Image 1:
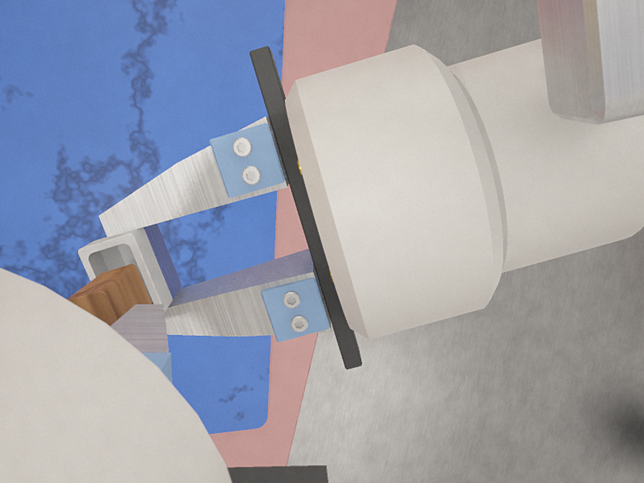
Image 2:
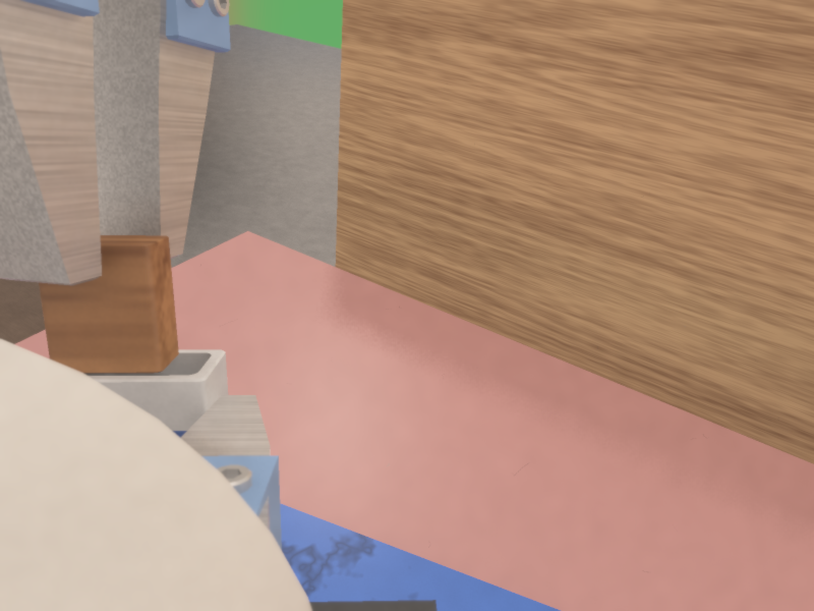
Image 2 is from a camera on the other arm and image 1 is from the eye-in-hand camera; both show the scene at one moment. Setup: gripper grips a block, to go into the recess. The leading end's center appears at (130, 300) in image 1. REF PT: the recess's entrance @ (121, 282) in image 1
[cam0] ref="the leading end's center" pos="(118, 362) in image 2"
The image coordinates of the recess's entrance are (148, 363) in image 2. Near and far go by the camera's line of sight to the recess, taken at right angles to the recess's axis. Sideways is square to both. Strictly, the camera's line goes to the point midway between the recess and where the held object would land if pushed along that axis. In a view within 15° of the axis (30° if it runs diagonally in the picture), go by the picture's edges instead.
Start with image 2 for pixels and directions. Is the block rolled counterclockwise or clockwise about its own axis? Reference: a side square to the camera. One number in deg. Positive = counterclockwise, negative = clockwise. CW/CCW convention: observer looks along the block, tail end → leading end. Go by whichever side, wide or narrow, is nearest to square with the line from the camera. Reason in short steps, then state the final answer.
Across its leading end, its midline runs from (63, 362) to (171, 362)
Square to the camera, that would run from (57, 370) to (174, 355)
So it's rolled about 24° clockwise
Answer: -24
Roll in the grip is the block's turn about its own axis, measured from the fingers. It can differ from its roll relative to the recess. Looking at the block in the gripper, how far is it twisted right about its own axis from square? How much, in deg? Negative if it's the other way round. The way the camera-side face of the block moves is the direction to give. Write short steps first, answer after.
Across its leading end, its midline runs from (63, 362) to (171, 362)
Square in the fingers, that would run from (74, 357) to (163, 368)
So it's rolled about 18° right
Answer: 18
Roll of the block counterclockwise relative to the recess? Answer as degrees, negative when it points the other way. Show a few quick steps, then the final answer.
Across its leading end, its midline runs from (63, 362) to (171, 362)
Matched to the recess, that would run from (63, 362) to (171, 362)
So it's rolled about 0°
Answer: 0
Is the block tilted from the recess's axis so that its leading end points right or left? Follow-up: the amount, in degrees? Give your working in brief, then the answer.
Leading end at (118, 362)
20 mm back along its center line: (106, 261)
If it were straight, that would be at (106, 261)
The difference has a component of 0.0 px right
At about 5.99 px/mm, that's 0.0 / 5.99 = 0.0 mm
Its tail end leans asin(0.0 / 20) = 0° that way
Answer: 0°
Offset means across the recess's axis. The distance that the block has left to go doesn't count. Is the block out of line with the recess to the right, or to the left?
left
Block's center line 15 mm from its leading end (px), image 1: (111, 319)
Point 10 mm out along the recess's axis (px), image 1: (109, 294)
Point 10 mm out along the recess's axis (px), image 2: (143, 314)
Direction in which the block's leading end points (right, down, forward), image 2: [-0.02, 0.97, 0.26]
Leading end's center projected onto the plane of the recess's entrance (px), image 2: (118, 364)
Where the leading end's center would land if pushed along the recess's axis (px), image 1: (130, 299)
